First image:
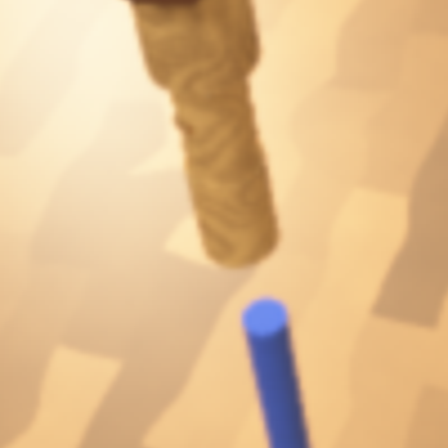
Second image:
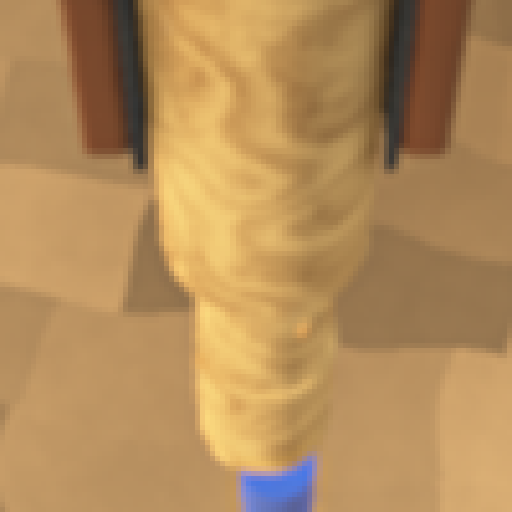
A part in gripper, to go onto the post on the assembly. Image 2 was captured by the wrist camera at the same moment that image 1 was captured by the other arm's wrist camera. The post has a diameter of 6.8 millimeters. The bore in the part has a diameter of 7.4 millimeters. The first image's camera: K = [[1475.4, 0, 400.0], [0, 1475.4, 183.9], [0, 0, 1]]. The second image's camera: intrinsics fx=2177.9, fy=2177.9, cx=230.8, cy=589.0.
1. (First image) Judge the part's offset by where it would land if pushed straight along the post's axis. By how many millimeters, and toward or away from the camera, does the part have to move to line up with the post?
2 mm toward the camera.
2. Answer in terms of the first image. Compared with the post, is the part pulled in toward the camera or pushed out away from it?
Pushed out
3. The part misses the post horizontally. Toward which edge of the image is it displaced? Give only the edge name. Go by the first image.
left
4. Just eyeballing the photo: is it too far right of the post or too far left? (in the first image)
It's too far left.
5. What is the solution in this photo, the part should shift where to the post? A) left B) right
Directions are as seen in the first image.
B
